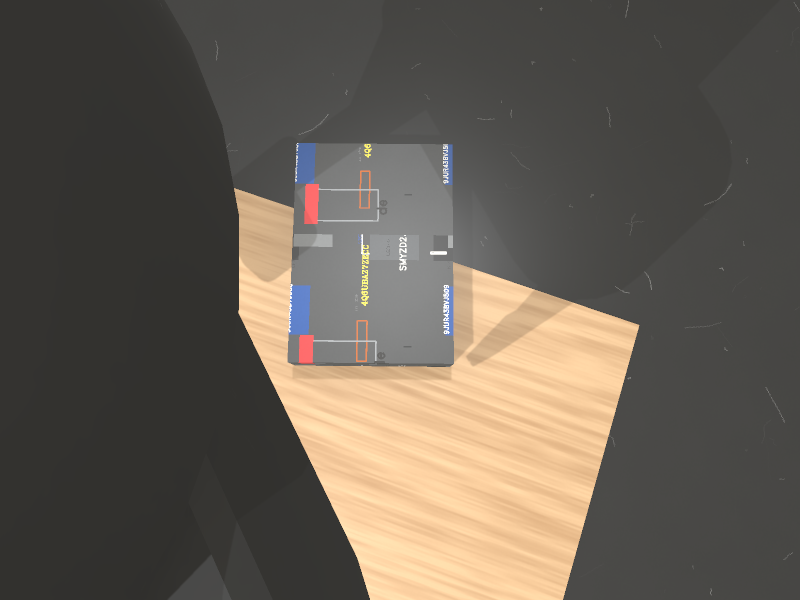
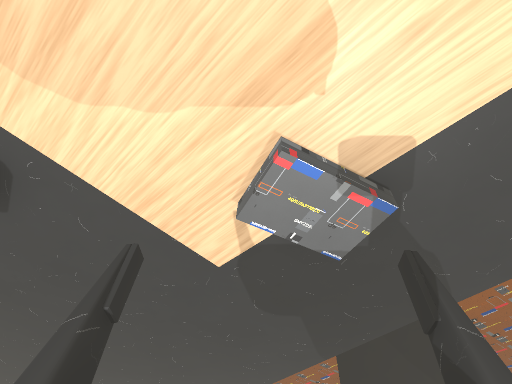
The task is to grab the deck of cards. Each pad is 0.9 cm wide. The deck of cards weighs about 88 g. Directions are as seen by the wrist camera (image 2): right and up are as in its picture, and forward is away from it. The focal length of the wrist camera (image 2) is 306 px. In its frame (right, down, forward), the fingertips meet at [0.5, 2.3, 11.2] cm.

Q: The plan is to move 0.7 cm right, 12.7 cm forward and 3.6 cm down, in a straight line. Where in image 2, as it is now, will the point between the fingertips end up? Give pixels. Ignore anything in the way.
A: [270, 267]

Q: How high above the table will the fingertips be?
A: 2.8 cm

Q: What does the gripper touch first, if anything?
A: Nothing
